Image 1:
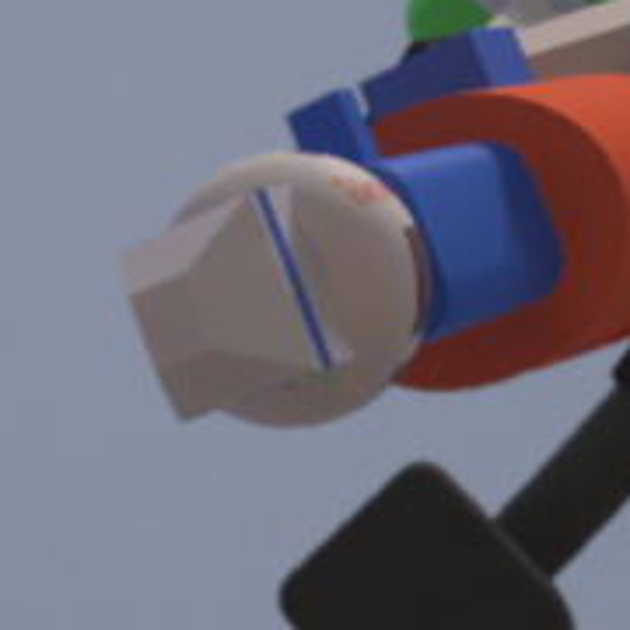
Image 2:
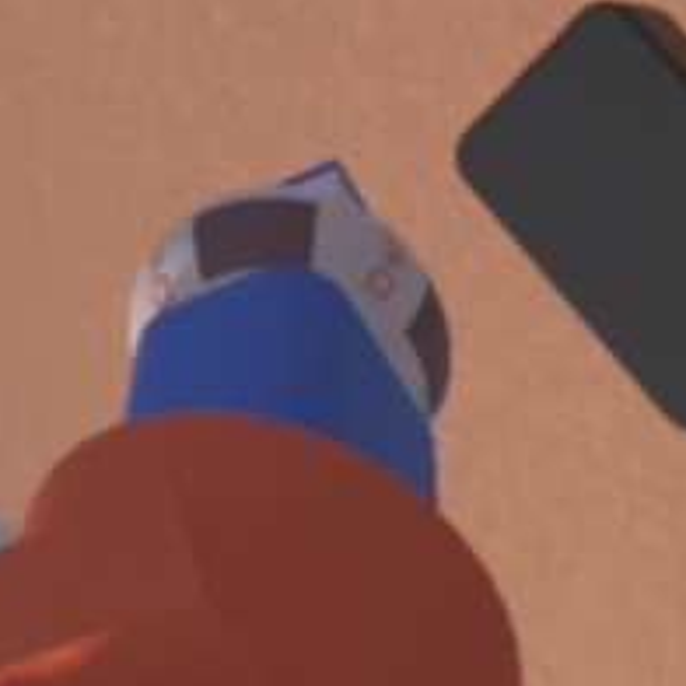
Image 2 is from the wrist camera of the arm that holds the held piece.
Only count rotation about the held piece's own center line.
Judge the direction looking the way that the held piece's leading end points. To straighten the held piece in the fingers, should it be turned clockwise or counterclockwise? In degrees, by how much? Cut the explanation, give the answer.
29° clockwise

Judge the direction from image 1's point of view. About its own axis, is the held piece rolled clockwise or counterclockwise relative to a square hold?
Clockwise
